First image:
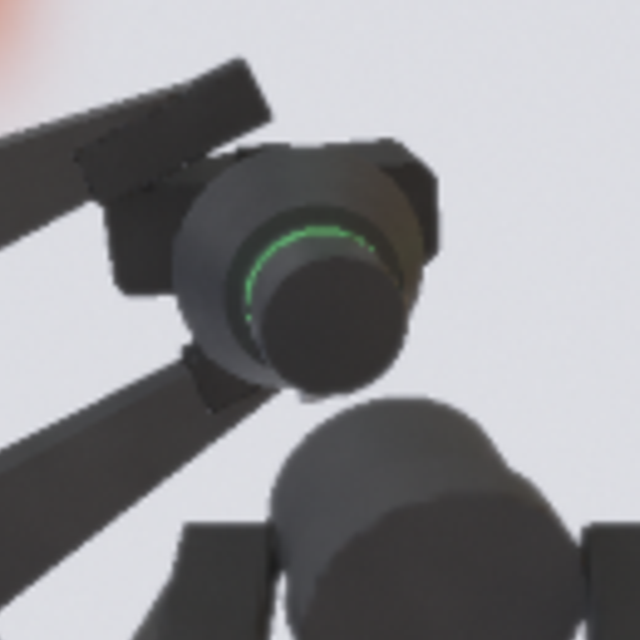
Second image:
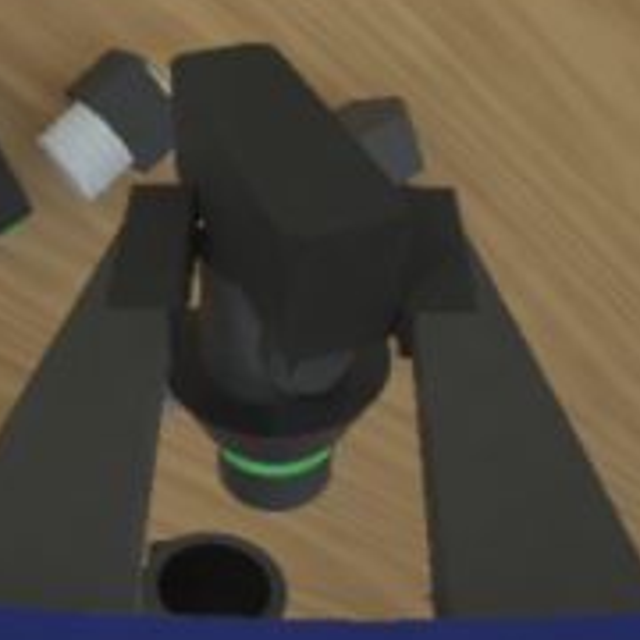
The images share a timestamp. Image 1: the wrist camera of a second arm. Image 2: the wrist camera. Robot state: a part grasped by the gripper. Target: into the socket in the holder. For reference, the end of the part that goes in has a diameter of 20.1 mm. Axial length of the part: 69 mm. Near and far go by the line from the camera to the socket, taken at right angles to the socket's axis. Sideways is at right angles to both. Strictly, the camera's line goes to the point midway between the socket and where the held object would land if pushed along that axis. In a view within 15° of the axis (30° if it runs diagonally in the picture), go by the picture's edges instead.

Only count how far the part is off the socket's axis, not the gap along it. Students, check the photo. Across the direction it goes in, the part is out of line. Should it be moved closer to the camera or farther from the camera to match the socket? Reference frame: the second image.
Closer
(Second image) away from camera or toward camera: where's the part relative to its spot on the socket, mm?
away from camera, 5.1 mm
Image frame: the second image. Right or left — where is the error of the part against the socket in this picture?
Right
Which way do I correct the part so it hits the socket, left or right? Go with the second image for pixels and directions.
left
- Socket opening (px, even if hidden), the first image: [386, 503]
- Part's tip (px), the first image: [335, 327]
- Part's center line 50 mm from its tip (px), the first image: [276, 229]
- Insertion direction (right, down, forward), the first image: [0.24, 0.50, -0.83]
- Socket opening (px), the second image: [214, 586]
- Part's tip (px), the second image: [275, 471]
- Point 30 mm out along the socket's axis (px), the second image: [231, 483]
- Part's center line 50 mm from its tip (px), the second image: [276, 238]
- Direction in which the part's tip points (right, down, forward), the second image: [0.03, 0.84, 0.54]
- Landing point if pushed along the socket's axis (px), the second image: [254, 572]
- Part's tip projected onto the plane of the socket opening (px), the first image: [397, 437]
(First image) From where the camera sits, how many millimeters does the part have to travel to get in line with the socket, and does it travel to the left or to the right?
4.7 mm, to the left
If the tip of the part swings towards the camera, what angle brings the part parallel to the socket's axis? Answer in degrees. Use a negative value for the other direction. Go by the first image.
-7
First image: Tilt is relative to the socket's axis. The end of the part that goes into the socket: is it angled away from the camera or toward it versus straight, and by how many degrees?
Toward the camera, 7°
